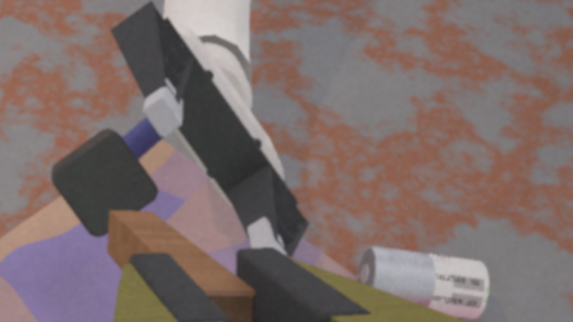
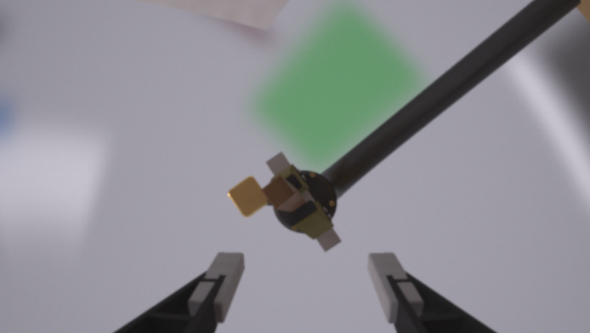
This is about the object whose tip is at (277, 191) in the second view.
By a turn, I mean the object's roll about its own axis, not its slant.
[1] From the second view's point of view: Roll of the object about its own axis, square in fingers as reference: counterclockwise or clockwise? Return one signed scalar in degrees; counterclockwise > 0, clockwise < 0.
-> +5.2

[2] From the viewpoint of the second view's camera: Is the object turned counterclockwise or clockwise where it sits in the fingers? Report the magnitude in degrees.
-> counterclockwise, 5.2 degrees

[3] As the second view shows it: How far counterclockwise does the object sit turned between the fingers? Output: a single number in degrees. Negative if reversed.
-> +5.2

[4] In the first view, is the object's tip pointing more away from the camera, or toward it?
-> away

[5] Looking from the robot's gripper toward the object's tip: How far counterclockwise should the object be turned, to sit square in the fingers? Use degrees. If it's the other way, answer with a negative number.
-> +5.2
